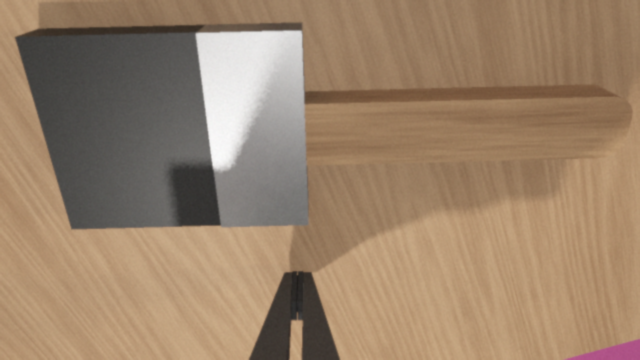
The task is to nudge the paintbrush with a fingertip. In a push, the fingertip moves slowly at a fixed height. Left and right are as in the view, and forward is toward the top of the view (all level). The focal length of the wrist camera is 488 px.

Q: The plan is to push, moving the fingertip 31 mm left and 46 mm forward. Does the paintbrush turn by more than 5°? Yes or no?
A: Yes
